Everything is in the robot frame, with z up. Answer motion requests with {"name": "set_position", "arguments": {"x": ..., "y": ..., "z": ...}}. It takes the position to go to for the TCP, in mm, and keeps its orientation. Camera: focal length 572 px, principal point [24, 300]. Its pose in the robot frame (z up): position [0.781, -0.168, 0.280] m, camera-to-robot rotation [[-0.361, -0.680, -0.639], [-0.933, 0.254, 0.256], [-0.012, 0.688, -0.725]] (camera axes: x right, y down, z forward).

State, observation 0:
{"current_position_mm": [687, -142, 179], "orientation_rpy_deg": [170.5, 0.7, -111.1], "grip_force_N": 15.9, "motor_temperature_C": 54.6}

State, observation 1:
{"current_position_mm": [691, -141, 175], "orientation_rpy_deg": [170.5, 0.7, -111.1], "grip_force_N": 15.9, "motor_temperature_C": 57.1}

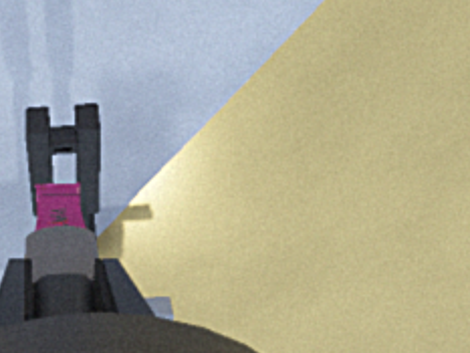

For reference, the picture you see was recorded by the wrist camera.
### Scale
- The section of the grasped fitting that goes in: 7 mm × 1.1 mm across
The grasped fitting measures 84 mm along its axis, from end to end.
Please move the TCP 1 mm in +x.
{"name": "set_position", "arguments": {"x": 692, "y": -141, "z": 175}}
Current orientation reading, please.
[170.5, 0.7, -111.1]
